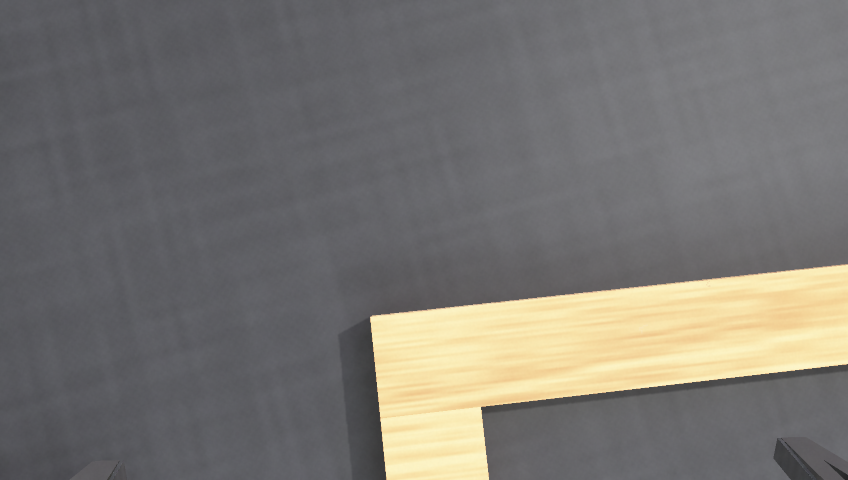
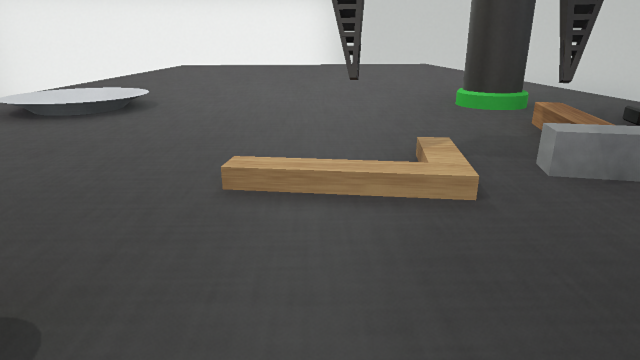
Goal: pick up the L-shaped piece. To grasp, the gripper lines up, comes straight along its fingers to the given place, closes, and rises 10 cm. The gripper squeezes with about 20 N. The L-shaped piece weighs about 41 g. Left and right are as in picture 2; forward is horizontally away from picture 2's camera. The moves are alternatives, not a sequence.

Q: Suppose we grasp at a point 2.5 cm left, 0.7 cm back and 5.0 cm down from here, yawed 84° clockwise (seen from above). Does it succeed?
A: Yes.

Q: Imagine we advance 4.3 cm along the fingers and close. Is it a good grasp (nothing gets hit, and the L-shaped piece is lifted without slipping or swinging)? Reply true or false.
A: false

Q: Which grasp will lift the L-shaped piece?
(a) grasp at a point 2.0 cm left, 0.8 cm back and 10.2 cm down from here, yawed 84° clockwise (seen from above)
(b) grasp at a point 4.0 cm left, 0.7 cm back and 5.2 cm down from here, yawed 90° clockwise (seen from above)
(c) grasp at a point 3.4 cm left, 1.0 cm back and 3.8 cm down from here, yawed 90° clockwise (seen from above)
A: (b)
